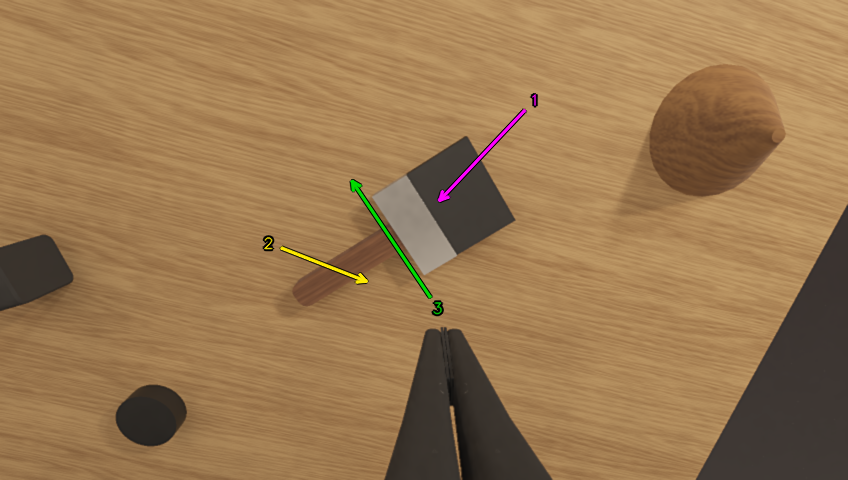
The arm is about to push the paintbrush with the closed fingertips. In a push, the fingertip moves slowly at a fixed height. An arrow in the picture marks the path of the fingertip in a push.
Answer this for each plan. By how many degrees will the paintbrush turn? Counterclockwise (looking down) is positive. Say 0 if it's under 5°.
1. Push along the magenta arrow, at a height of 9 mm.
0
